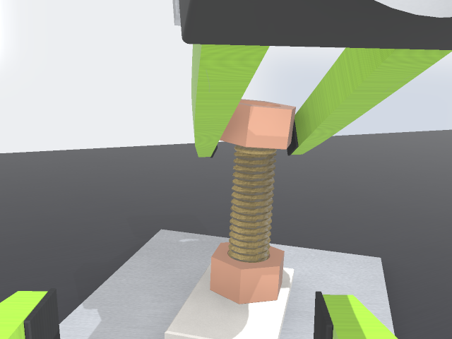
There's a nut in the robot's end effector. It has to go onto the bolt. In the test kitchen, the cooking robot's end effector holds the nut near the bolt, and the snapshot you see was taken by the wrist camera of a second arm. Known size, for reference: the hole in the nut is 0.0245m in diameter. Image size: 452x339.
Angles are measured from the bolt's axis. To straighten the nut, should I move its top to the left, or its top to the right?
Top to the left
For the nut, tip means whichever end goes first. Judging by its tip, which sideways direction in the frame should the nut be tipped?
Right
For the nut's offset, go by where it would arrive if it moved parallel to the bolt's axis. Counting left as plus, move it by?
-1.4 mm
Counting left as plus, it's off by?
1.4 mm
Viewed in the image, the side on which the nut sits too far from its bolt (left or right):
Left
